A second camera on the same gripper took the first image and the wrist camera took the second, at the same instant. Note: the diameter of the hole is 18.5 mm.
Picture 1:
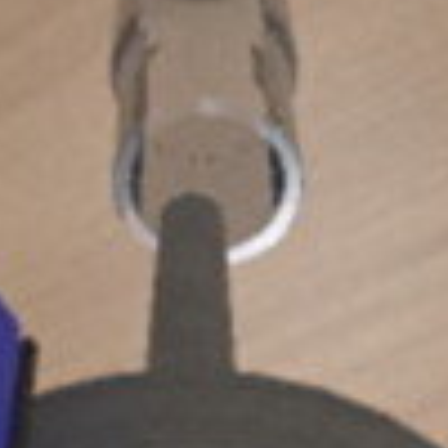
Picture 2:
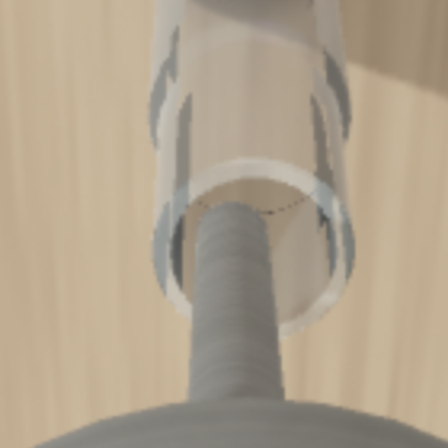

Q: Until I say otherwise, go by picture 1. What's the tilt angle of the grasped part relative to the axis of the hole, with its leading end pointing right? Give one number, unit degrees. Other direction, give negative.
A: 0
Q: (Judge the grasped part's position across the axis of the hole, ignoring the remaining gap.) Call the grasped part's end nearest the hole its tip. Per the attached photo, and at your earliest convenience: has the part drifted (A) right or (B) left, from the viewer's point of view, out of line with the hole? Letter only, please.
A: B
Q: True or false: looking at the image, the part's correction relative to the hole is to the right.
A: True
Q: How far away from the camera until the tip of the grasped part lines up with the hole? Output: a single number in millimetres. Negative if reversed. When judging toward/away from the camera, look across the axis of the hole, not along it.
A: -4
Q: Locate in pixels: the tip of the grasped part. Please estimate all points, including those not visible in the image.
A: (191, 222)
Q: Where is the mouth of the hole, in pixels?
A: (207, 185)
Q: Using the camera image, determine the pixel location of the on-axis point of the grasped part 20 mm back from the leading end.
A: (191, 308)
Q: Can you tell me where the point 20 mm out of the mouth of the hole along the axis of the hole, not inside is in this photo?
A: (210, 268)
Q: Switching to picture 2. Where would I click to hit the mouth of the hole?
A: (253, 255)
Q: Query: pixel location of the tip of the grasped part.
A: (232, 234)
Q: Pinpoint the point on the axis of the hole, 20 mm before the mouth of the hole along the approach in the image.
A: (256, 352)
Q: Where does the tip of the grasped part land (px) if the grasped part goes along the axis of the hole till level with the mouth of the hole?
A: (232, 225)
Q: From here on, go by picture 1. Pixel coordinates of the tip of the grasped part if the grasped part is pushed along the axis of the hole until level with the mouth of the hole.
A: (191, 214)
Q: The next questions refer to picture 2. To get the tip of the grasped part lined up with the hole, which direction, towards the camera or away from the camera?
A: Away
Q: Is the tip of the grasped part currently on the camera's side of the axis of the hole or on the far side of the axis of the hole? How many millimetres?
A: 4 mm to the camera's side
